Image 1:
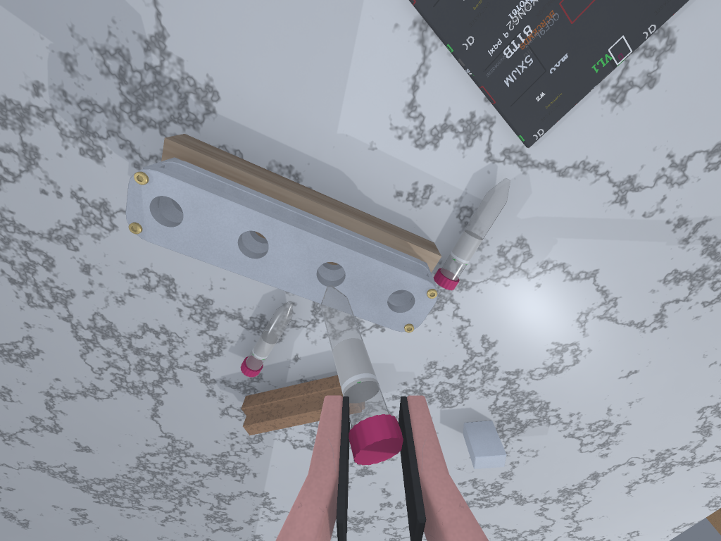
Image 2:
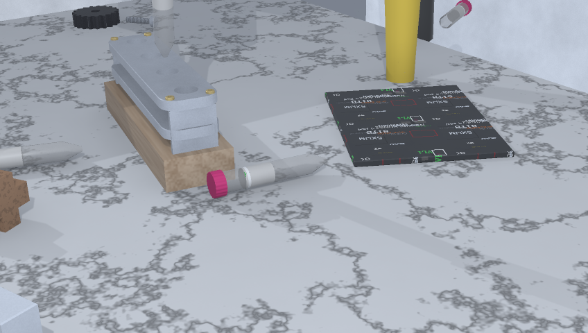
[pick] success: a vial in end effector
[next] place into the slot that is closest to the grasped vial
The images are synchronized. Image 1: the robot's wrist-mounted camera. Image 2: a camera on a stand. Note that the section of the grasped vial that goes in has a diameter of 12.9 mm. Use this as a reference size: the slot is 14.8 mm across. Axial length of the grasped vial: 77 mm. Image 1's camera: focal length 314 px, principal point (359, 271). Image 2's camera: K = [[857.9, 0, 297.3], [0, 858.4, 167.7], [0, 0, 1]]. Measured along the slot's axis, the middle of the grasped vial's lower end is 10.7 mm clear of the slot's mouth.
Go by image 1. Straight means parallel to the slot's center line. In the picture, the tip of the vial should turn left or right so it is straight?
right
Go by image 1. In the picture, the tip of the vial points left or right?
left
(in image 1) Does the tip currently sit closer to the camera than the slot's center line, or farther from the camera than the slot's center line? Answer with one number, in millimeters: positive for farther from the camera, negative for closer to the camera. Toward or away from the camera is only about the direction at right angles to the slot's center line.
+1.1
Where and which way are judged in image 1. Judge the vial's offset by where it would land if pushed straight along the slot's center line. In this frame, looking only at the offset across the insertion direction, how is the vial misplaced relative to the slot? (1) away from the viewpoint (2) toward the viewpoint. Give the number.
1
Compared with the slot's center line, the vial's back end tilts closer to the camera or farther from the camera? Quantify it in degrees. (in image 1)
Farther, 7 deg
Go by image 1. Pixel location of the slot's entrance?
(331, 274)
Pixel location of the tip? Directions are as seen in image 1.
(329, 287)
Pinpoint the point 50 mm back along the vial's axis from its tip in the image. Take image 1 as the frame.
(356, 375)
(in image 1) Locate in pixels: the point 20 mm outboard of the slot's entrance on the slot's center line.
(327, 296)
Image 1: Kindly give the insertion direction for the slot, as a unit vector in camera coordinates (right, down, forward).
[-0.01, -0.48, 0.88]
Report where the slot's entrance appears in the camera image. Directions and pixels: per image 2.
(167, 71)
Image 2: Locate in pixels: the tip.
(165, 56)
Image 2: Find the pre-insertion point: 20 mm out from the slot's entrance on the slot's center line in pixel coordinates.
(165, 41)
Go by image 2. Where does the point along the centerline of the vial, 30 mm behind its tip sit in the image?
(163, 15)
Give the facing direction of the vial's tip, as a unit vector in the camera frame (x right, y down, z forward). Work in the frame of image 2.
[-0.07, 0.75, 0.66]
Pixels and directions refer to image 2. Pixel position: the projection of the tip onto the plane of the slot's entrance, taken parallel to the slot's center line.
(166, 72)
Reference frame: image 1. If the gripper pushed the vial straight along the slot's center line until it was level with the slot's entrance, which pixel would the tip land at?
(331, 276)
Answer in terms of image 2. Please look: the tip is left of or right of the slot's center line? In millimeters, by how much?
Left, 0.8 mm
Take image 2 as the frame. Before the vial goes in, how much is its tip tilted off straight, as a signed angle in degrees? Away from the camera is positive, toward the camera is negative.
+18°
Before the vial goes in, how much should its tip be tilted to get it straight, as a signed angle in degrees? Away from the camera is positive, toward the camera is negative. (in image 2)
-18°
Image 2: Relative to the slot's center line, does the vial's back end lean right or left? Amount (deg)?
Right, 2 deg
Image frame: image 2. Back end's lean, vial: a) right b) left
a
